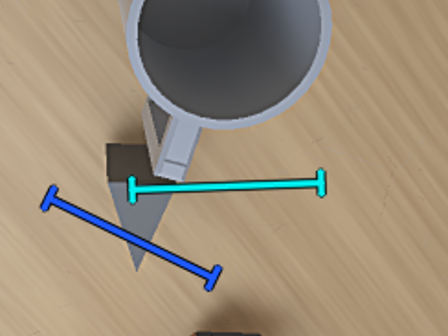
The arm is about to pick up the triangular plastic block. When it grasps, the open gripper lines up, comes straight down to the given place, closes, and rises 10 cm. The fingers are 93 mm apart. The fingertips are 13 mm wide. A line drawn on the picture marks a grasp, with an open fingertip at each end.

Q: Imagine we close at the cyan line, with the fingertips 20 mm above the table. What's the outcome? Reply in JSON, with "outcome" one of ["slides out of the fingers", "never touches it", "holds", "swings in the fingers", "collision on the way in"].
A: {"outcome": "collision on the way in"}
